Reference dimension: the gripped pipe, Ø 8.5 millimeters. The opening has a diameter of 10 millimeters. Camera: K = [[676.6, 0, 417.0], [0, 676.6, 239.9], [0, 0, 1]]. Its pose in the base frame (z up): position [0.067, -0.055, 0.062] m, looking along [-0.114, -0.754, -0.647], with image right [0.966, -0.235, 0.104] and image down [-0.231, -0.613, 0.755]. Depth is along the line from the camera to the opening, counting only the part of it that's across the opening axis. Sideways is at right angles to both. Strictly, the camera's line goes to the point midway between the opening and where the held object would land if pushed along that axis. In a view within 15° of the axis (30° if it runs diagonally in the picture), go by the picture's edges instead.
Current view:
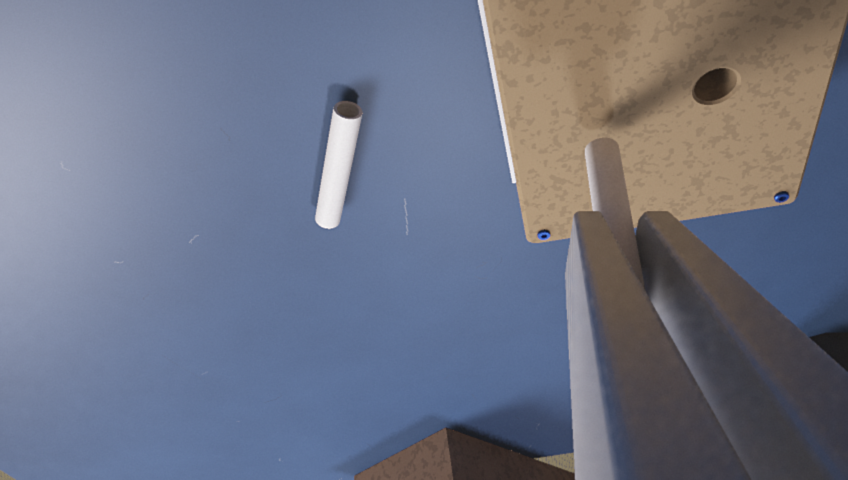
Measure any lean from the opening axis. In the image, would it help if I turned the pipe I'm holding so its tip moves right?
No

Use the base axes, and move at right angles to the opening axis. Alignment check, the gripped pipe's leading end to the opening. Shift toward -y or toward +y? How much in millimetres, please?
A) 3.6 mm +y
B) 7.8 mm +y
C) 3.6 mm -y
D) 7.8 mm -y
B

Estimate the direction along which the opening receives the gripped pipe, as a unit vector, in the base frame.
[0.10, 0.00, -1.00]

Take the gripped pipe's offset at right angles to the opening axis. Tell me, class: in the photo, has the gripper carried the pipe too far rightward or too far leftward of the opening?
It has carried it too far leftward.

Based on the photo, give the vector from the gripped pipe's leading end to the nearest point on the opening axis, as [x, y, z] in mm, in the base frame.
[28.8, 7.8, 2.7]
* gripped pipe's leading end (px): (601, 149)
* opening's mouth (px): (716, 86)
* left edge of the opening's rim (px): (695, 94)
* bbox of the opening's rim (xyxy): [694, 69, 737, 102]
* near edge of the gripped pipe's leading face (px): (596, 138)
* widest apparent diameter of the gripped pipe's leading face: 35 px
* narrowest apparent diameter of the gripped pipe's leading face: 23 px
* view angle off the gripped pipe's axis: 46 deg
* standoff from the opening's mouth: 6.7 mm
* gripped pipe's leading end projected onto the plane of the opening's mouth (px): (597, 132)
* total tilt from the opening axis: 4 deg
